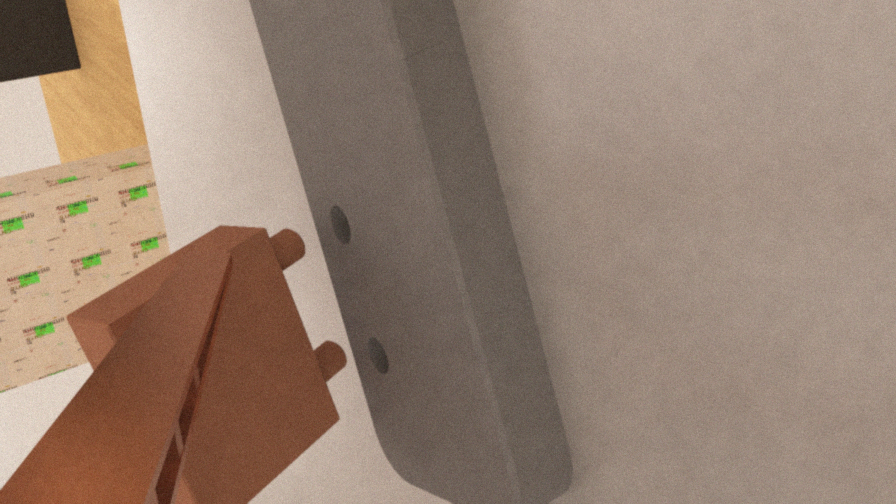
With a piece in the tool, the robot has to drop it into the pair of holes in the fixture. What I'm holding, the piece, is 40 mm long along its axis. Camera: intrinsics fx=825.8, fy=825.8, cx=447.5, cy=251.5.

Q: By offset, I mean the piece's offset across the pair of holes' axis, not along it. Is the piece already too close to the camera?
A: No

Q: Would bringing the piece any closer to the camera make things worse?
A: No

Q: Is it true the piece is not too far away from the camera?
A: No

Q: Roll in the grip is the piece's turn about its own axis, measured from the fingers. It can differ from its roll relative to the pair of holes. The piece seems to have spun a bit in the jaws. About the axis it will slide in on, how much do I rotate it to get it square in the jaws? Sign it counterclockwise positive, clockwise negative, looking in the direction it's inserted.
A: -21°

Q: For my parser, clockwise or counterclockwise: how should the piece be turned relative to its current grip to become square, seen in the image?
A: clockwise

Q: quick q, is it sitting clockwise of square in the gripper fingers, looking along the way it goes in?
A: no

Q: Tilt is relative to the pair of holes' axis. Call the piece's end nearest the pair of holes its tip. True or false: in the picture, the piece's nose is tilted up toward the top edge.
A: True

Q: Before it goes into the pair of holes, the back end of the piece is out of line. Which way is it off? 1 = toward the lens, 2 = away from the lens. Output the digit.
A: 1

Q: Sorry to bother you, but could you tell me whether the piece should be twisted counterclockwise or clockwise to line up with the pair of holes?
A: Counterclockwise

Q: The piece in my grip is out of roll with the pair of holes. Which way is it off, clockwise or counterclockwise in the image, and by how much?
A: Clockwise, by 11°.

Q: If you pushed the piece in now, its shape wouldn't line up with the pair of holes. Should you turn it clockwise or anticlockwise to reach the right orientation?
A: Turn it anticlockwise.
